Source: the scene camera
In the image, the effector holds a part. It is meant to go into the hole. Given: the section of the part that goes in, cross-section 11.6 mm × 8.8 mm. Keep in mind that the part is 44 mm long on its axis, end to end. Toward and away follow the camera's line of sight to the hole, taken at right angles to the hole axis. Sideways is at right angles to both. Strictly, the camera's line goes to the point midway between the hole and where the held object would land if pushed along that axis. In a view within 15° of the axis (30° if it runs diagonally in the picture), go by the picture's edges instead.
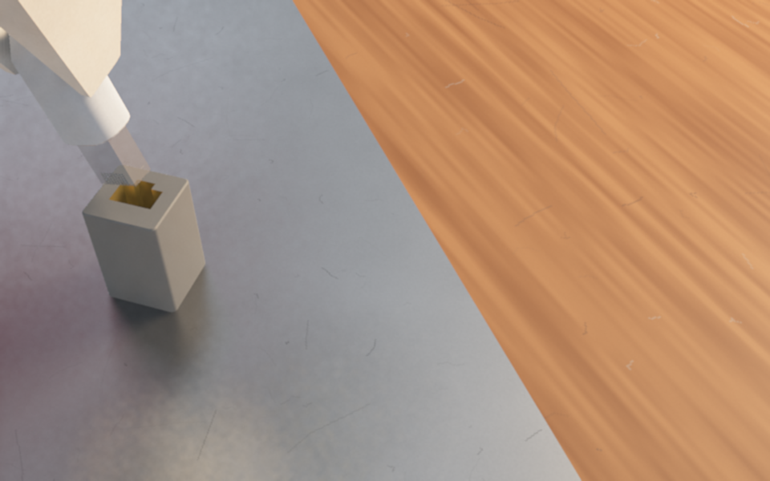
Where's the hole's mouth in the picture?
(135, 195)

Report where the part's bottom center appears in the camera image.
(126, 177)

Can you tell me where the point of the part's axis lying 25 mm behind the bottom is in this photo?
(76, 95)

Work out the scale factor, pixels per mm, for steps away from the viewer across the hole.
2.6

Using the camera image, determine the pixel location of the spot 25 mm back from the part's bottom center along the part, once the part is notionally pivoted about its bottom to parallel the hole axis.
(104, 96)

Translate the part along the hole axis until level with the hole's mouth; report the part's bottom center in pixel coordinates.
(132, 197)

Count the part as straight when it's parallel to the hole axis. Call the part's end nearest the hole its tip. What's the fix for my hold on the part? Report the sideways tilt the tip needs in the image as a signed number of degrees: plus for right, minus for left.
-14.1°

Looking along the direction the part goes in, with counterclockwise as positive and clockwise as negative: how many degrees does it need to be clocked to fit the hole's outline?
6.4°

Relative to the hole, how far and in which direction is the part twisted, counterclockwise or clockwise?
It's twisted 6.4° clockwise.

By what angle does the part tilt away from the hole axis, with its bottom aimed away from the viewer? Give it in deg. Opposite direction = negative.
-10.9

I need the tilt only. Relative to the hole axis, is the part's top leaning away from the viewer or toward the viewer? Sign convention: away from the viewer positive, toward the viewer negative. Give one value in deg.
+10.9
